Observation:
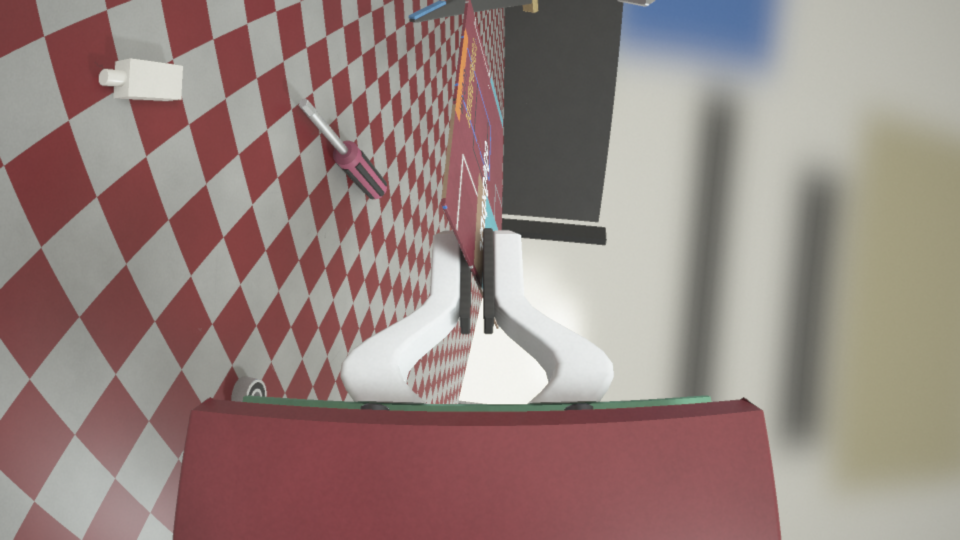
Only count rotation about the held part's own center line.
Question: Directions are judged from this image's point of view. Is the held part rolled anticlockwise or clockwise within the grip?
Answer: Anticlockwise
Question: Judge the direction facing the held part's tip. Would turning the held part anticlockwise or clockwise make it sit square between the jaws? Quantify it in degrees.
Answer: Anticlockwise, 13°
